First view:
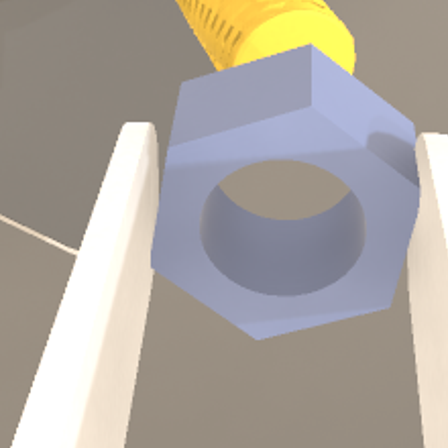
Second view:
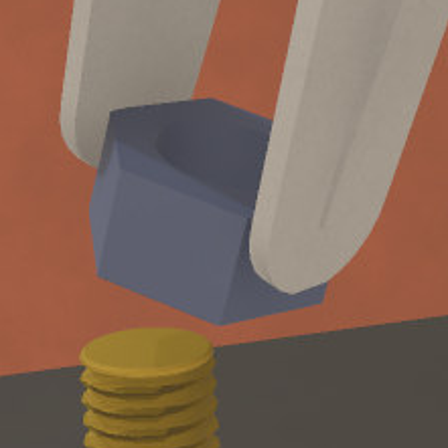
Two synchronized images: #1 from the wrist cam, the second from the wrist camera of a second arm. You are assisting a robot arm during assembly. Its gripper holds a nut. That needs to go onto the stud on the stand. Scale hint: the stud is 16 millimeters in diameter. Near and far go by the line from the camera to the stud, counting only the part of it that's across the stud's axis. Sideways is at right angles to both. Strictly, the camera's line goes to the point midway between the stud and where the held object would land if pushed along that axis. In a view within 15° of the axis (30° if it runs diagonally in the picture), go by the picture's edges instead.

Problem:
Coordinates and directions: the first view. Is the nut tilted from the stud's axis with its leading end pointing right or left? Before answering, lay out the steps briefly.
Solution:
Leading end at (285, 157)
10 mm back along its center line: (283, 209)
If it were straight, that would be at (315, 207)
The difference has a component of 28.3 px left
At about 9.59 px/mm, that's 28.3 / 9.59 = 3.0 mm
Its back end leans asin(3.0 / 10) = 17° that way, so its leading end points right
So: Right

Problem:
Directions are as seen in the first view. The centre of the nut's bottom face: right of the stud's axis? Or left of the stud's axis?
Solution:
Left

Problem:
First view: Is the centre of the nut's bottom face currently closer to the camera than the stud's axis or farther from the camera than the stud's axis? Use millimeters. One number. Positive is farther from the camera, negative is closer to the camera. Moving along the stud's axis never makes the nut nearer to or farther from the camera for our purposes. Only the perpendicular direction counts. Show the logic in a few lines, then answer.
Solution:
The first view: leading end at (285, 157), stud at (295, 70)
The second view: leading end at (202, 258), stud at (146, 347)
Let g be the gap along the axis, d the offset away from the first view's camera, and s the offset to the right in the first view
s ≈ -6.6 mm
In the first view it looks 7.1 mm out along the axis: 0.56 g + 0.83 d + 0.04 s = 7.1
In the second view it looks 9.8 mm out along the axis: 0.95 g + 0.31 d + 0.08 s = 9.8
Solving: g = 10.2 mm, d = 2.0 mm
So: 2.0
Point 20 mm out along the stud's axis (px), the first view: (359, 157)
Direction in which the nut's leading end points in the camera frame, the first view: [0.07, -0.46, 0.88]
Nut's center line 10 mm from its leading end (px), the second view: (221, 182)
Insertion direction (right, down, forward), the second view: [0.05, 0.97, 0.22]
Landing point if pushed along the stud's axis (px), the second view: (206, 342)
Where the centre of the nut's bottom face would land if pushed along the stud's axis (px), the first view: (257, 114)
